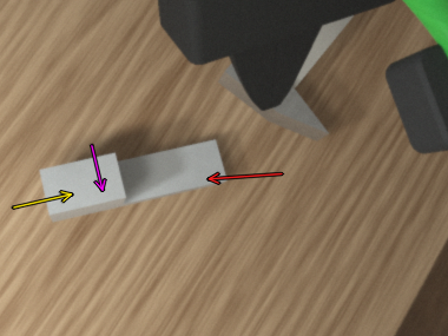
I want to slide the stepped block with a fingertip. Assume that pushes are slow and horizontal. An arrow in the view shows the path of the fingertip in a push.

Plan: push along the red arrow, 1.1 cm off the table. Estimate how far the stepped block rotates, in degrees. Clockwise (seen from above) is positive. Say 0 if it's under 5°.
0
